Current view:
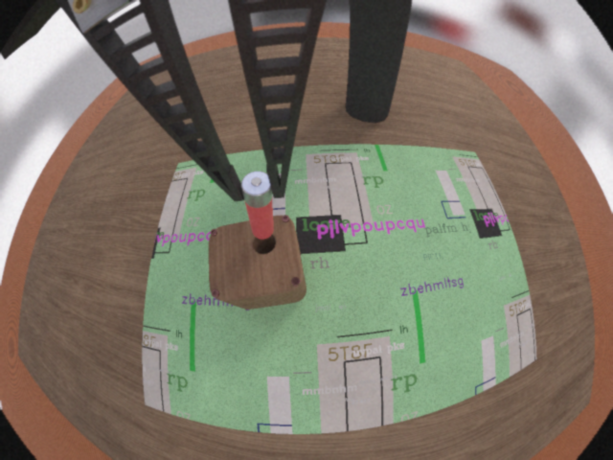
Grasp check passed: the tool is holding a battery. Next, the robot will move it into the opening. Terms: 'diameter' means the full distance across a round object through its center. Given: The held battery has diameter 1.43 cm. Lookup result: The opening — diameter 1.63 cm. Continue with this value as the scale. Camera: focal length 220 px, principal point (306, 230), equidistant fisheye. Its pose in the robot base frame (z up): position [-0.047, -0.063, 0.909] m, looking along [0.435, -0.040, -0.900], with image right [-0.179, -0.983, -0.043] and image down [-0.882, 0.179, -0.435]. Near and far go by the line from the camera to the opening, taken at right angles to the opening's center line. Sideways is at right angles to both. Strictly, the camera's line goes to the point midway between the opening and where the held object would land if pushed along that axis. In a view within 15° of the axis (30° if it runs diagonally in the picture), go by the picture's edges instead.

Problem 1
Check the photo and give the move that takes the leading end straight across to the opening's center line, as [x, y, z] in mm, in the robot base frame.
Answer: [-5.0, 1.9, 0.0]
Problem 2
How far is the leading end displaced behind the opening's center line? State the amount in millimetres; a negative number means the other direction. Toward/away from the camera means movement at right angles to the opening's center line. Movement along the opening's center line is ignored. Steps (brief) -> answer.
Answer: Leading end at (262, 229), opening at (264, 242)
Gap along the axis ≈ 10.3 mm
Pushed straight in, it lands at (266, 235)
Its miss has a component of 5.2 px away from the viewer
Scale that way ≈ 1.29 px/mm
Offset = 5.2 / 1.29 = 4.0 mm
=> 4.0
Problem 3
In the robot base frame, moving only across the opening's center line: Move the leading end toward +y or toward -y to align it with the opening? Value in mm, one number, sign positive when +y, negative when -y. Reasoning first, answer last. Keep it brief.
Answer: Move to the right ≈ -3.5 mm, along [0.34, -0.94, 0.00]
Move away from the viewer ≈ -4.0 mm, along [0.94, 0.34, 0.00]
y: -3.5 × -0.94 + -4.0 × 0.34 = 1.9 mm
=> 1.9
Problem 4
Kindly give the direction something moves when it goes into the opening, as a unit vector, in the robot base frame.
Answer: [0.00, 0.00, -1.00]
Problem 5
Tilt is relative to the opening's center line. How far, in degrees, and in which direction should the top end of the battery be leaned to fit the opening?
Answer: 8° to the left
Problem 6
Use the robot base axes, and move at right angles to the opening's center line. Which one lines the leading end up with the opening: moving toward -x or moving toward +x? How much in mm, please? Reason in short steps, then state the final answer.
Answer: Move to the right ≈ -3.5 mm, along [0.34, -0.94, 0.00]
Move away from the viewer ≈ -4.0 mm, along [0.94, 0.34, 0.00]
x: -3.5 × 0.34 + -4.0 × 0.94 = -5.0 mm
=> 5.0 mm -x
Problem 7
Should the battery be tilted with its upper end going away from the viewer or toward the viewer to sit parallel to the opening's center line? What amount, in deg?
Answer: 5 degrees away
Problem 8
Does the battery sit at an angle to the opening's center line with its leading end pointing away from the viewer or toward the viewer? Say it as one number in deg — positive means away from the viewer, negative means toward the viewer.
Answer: 5
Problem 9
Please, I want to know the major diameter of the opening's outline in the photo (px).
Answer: 24
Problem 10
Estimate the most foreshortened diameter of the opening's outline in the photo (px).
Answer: 21
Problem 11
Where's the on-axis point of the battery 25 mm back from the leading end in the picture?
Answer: (260, 209)
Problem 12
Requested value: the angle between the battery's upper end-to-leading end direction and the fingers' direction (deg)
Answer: 8
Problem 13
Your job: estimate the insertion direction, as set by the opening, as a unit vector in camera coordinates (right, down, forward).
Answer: [0.04, 0.43, 0.90]
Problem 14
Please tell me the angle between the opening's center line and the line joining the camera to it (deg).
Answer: 26
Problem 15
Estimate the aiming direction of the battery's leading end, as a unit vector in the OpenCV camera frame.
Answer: [-0.12, 0.42, 0.90]
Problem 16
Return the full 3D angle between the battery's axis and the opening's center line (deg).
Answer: 9
